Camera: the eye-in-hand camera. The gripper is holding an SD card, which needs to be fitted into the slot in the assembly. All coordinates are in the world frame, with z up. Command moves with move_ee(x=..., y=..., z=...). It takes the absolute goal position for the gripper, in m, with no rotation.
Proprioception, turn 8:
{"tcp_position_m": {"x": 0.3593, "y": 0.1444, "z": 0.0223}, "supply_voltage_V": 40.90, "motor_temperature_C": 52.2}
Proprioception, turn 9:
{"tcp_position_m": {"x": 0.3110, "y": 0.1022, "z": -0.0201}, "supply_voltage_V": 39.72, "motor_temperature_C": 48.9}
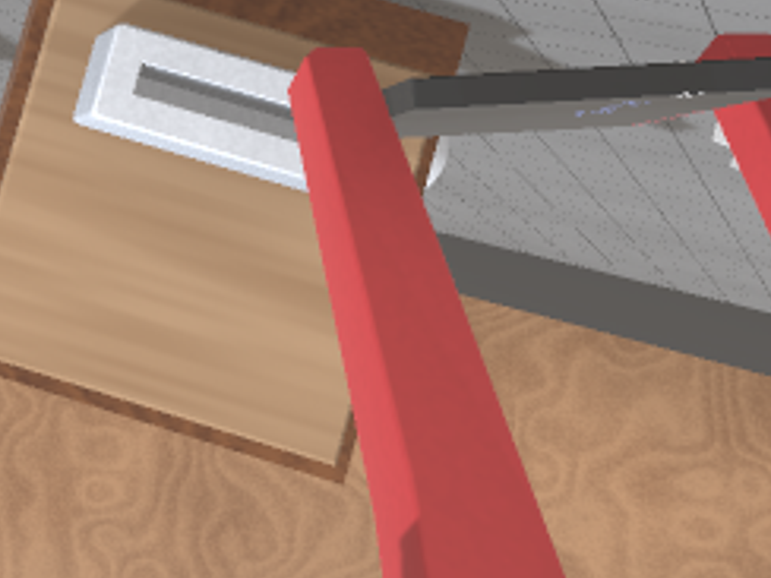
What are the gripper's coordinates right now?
{"x": 0.3110, "y": 0.1022, "z": -0.0201}

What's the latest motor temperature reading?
48.9 C

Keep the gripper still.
move_ee(x=0.3110, y=0.1022, z=-0.0201)
